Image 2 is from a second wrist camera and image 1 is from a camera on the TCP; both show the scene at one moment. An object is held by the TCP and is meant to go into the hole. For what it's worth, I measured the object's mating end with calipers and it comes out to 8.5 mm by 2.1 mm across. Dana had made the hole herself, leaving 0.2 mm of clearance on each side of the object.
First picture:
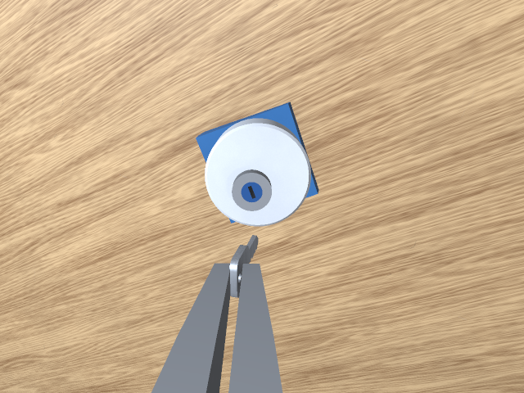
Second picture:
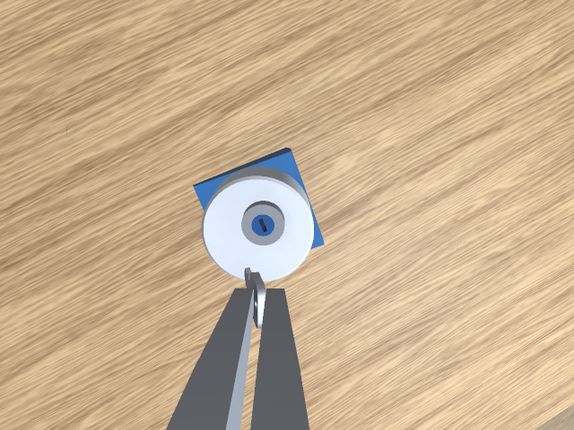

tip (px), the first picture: [256, 240]
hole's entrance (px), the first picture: [251, 192]
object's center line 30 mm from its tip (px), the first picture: [238, 272]
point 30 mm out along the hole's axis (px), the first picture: [250, 206]
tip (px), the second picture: [246, 273]
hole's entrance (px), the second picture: [262, 225]
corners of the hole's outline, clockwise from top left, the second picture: [258, 219], [262, 218], [267, 231], [263, 232]
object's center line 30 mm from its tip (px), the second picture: [258, 301]
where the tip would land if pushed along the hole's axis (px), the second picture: [257, 221]
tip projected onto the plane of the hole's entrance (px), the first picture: [257, 195]

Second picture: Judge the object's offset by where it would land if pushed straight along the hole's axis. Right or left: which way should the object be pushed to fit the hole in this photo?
It should be pushed to the right.

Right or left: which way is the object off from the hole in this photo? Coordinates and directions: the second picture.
It's off to the left.

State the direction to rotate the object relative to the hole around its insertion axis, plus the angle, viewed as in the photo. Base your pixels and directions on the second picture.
counterclockwise, 20.8°

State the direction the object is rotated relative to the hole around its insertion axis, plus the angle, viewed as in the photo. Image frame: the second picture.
clockwise, 20.8°

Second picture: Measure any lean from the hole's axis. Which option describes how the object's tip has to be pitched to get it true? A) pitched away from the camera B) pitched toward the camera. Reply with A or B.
B

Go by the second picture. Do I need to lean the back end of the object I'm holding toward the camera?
No.

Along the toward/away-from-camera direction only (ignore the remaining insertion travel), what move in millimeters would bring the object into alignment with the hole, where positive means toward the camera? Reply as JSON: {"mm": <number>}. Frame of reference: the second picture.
{"mm": -2}

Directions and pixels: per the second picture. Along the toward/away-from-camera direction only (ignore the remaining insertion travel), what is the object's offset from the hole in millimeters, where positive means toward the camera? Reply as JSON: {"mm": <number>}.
{"mm": 2}

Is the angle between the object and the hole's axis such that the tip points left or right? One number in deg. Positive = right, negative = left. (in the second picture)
-12.7

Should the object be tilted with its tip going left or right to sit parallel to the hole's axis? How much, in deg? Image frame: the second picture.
right, 12.7 degrees

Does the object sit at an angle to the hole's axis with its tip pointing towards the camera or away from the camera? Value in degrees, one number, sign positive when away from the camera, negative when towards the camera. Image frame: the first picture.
-4.7

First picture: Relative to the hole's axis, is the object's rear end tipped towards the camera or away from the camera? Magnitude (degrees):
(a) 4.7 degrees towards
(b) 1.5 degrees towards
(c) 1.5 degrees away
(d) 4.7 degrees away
d
